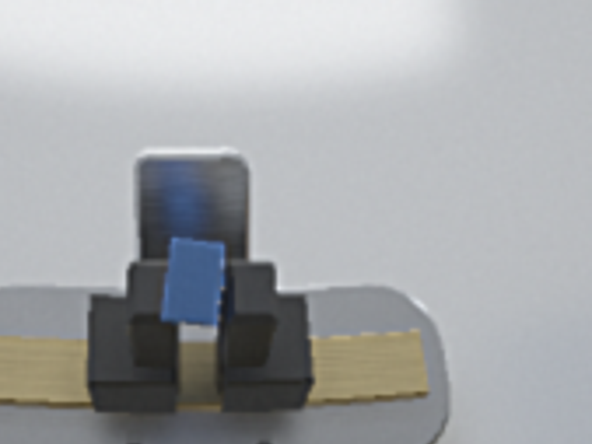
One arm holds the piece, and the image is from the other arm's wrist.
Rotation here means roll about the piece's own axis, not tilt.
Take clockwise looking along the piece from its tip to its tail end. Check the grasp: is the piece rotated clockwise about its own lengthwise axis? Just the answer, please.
yes
